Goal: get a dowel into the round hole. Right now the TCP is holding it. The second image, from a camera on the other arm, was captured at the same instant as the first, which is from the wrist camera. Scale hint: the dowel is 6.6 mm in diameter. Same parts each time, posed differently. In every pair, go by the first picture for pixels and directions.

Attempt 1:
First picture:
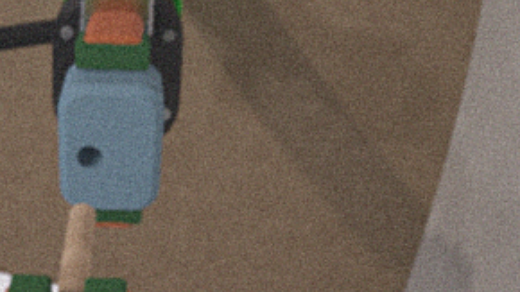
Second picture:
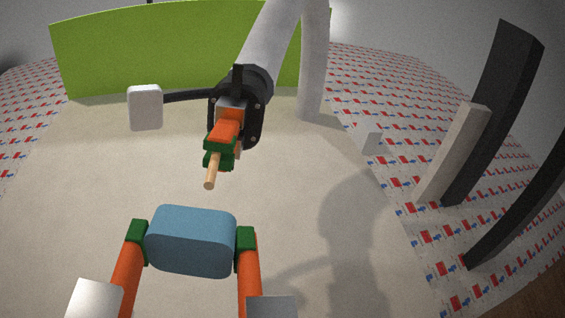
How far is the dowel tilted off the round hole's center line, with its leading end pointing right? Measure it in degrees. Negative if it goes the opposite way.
0

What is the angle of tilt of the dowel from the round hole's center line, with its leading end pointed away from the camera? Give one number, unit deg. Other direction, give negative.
0
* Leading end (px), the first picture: (82, 214)
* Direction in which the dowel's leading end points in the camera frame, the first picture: [-0.01, -0.47, 0.88]

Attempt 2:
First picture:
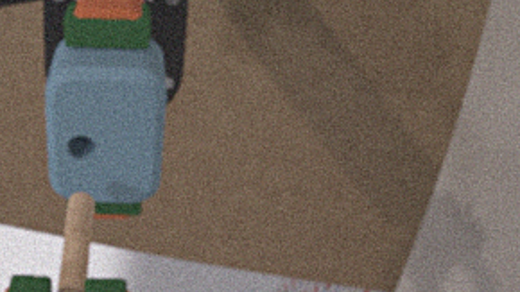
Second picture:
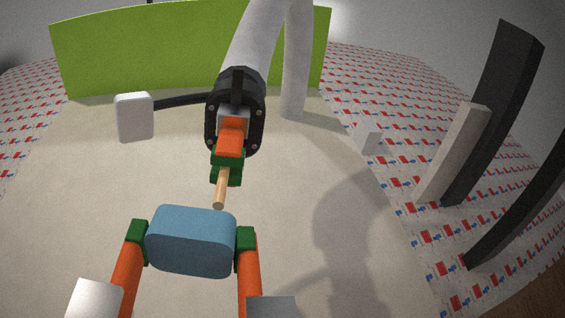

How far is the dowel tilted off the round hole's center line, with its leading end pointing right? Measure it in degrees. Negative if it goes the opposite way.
0

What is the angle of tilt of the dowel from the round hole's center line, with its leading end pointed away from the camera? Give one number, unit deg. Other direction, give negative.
0
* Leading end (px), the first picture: (81, 202)
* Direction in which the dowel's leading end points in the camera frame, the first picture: [-0.01, -0.57, 0.82]

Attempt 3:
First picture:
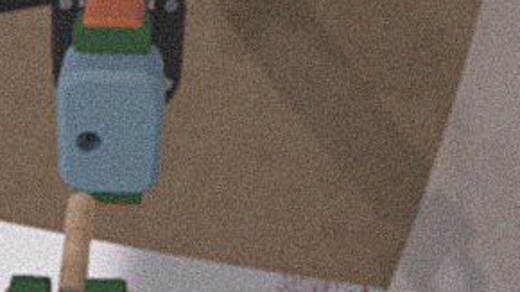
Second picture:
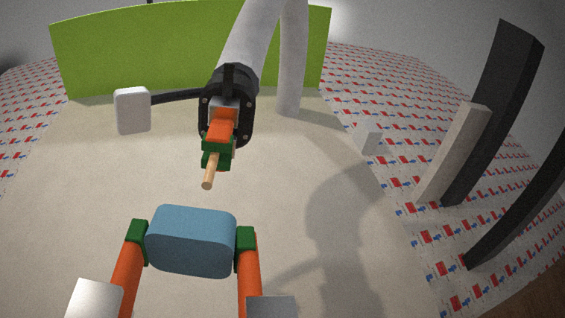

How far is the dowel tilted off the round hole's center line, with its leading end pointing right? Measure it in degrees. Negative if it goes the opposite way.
0

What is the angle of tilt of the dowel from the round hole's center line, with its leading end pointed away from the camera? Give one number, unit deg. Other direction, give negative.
0
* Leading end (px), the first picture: (81, 202)
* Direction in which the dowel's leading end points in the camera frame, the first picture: [-0.01, -0.57, 0.82]

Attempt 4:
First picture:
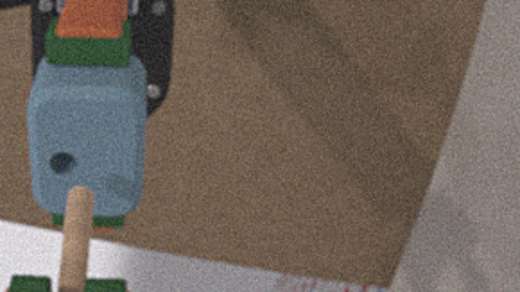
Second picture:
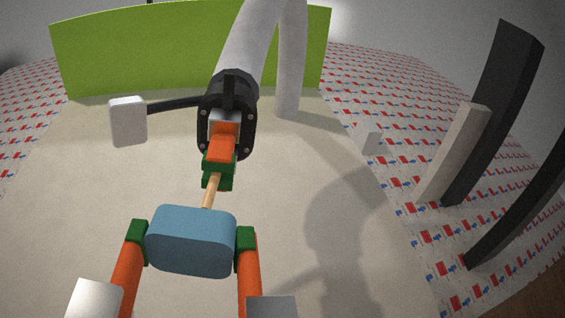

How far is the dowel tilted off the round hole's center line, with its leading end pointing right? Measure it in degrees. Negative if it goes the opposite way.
0

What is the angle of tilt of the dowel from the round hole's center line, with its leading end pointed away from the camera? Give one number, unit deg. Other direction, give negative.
-3
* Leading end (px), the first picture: (81, 195)
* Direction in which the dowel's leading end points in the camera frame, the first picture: [-0.01, -0.62, 0.79]

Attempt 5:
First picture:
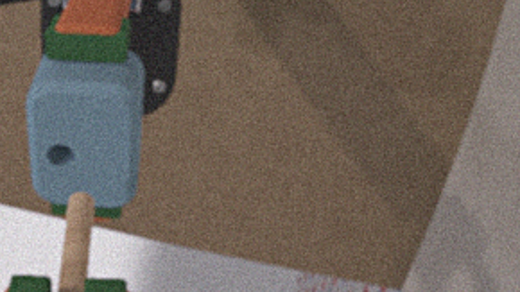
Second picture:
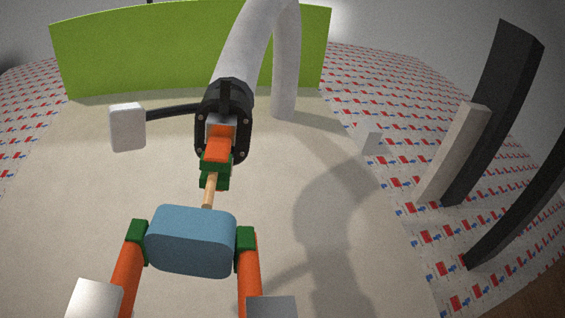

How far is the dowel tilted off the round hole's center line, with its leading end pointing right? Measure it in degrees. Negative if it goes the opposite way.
-2

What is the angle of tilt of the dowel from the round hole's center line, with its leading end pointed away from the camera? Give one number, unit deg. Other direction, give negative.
2
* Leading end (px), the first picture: (81, 202)
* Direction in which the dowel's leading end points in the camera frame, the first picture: [-0.01, -0.57, 0.82]
